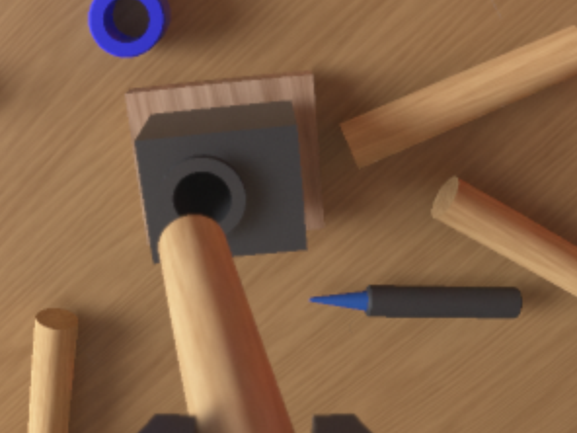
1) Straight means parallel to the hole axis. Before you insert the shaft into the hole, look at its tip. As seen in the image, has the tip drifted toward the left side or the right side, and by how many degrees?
The left side, 12.1 degrees

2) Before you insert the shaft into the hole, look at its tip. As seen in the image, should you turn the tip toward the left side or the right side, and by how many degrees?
The right side, 12.1 degrees

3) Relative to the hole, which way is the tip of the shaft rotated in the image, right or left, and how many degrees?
Left, 12.1 degrees

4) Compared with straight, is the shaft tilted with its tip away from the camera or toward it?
It's tilted with its tip toward the camera.

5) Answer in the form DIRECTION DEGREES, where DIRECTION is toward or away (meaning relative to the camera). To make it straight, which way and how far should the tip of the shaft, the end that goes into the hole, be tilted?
away 3.1

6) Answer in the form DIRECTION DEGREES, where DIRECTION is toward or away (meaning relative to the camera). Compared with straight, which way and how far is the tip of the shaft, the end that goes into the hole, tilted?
toward 3.1
